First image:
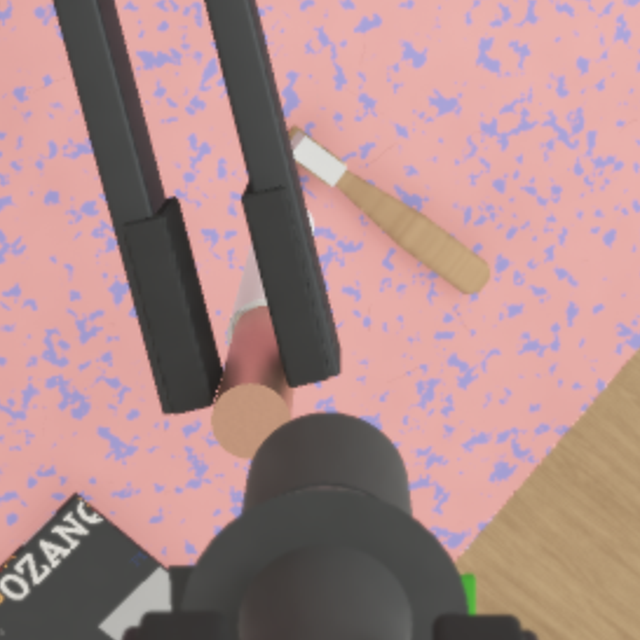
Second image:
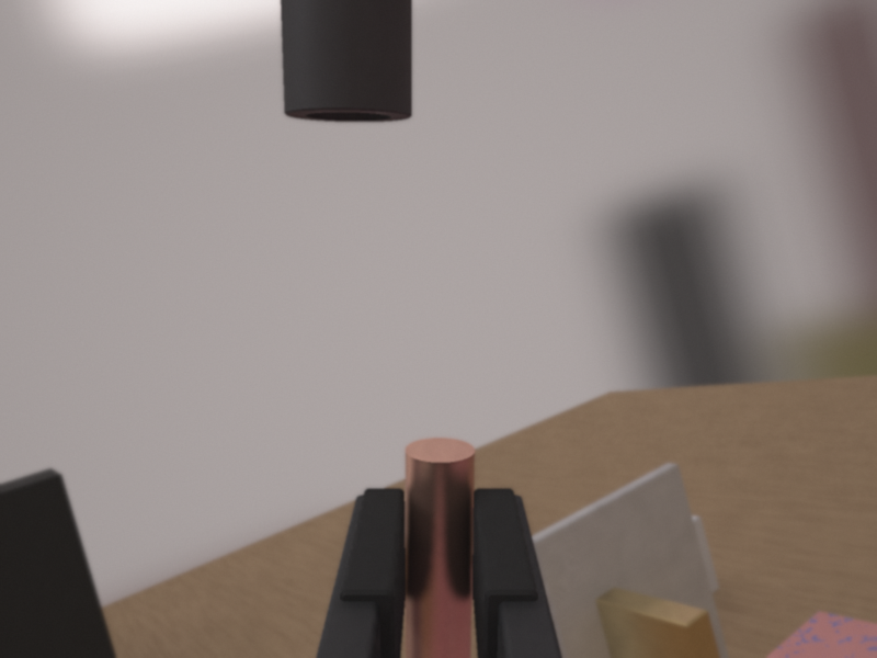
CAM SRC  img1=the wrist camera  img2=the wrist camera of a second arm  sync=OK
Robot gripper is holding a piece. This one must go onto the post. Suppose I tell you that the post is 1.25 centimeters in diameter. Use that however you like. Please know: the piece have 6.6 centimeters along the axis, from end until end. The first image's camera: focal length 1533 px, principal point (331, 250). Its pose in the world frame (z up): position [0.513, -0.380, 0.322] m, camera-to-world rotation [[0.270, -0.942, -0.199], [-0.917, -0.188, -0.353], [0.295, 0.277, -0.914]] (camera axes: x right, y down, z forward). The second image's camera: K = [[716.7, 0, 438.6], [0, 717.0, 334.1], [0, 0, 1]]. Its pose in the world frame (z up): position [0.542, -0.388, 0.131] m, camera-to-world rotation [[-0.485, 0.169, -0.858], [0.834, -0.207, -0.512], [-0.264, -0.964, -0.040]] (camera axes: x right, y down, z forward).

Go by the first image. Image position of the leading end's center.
(327, 488)
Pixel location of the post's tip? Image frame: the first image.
(251, 421)
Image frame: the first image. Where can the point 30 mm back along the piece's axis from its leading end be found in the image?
(325, 595)
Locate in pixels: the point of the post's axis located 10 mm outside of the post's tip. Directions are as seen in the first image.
(247, 442)
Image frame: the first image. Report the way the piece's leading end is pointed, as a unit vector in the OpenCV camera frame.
[0.00, -0.21, 0.98]
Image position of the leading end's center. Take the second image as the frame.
(348, 116)
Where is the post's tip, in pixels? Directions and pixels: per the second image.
(439, 449)
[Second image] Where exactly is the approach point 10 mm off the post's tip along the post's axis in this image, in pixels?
(440, 395)
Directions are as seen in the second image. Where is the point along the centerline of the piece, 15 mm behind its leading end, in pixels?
(347, 12)
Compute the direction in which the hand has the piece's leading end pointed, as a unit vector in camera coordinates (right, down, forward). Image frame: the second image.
[-0.01, 0.98, 0.20]
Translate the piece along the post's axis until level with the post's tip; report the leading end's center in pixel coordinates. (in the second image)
(354, 463)
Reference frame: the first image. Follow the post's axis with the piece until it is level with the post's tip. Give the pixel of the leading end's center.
(329, 359)
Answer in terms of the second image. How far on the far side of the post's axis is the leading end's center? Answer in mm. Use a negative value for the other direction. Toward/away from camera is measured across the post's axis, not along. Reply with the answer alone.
-6.2
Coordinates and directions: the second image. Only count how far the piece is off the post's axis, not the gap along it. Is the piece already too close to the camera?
Yes
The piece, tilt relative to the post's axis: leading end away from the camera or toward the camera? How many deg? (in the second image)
0°
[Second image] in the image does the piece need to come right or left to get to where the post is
right
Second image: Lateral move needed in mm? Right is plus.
14.8 mm
